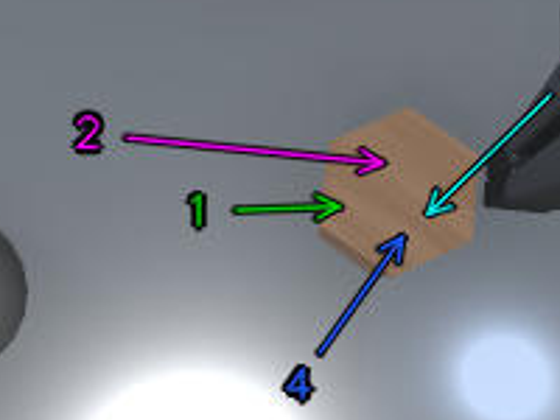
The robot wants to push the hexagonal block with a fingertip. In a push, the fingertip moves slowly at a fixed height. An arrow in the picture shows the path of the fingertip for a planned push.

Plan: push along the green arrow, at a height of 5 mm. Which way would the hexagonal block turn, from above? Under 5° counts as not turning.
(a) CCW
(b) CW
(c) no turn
c
